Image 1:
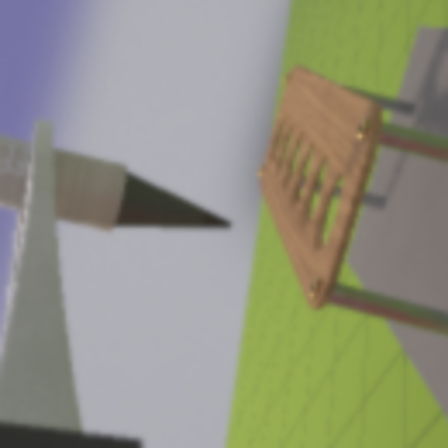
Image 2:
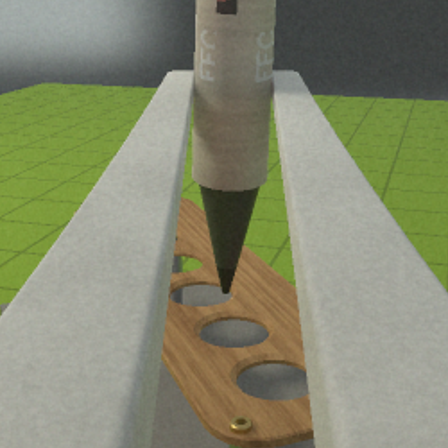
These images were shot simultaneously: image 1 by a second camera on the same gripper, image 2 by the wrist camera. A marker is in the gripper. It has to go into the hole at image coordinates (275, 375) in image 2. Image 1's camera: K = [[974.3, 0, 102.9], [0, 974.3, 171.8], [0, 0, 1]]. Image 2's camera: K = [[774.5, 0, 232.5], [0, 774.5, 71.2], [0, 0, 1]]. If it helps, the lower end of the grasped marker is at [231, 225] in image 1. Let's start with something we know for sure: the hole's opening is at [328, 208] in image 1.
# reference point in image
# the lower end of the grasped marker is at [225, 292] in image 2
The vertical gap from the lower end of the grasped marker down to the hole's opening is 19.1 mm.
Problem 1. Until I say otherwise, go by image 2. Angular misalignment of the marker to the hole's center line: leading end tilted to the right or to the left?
left
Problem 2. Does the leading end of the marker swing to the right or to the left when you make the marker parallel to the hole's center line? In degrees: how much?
right, 2°
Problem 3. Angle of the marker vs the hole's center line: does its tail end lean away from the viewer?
no
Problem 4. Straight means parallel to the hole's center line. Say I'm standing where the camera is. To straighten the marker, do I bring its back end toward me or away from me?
Away
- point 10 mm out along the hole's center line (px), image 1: [284, 196]
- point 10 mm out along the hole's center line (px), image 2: [276, 332]
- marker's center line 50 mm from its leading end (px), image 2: [233, 66]
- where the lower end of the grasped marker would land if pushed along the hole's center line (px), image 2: [225, 375]
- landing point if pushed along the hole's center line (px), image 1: [312, 246]
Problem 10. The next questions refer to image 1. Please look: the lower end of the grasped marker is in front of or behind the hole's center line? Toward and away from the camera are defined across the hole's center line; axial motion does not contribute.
behind
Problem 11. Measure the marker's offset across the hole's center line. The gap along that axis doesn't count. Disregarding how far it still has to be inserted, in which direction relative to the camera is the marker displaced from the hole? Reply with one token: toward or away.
away
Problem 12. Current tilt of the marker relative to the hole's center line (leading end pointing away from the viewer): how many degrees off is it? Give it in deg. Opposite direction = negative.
6
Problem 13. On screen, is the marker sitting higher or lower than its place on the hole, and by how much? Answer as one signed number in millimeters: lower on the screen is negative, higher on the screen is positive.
-9 mm
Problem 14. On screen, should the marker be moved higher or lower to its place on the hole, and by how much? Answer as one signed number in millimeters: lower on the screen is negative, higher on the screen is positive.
+9 mm
